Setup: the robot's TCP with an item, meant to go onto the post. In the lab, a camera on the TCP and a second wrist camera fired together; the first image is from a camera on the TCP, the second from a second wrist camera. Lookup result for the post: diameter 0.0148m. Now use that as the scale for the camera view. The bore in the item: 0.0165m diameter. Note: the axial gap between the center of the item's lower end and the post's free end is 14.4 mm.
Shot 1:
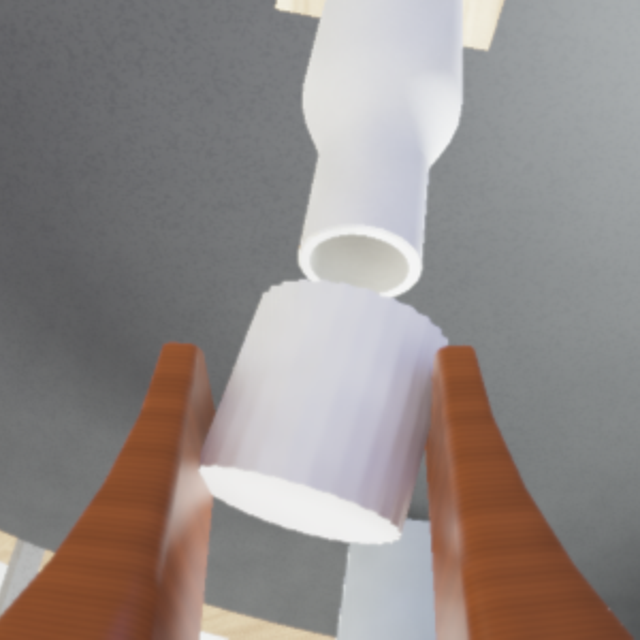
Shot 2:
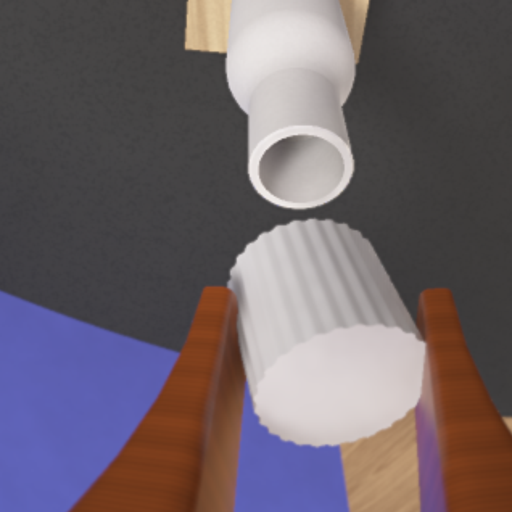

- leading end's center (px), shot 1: x=353, y=331
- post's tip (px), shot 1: x=359, y=266
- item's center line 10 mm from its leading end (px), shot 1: x=325, y=417
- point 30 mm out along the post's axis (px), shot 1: x=325, y=495
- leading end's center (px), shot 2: x=304, y=281
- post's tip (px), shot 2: x=301, y=170
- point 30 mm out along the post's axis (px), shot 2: x=320, y=336
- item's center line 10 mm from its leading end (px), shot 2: x=323, y=332
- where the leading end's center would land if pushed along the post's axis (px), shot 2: x=297, y=210
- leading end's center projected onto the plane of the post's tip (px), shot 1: x=367, y=226
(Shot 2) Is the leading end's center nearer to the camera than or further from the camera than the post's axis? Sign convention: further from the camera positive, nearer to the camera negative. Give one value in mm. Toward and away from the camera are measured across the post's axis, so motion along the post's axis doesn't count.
7.5
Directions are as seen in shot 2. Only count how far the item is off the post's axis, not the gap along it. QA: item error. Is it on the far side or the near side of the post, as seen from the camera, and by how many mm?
Far side, 7.5 mm
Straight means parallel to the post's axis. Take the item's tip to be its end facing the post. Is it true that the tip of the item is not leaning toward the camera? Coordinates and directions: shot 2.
Yes
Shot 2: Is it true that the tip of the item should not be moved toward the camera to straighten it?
No
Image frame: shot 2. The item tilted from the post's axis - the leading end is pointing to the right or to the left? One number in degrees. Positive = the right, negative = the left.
-9
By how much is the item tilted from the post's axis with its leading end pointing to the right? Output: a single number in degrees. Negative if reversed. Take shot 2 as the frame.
-9
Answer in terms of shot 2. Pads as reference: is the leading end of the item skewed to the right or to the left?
left
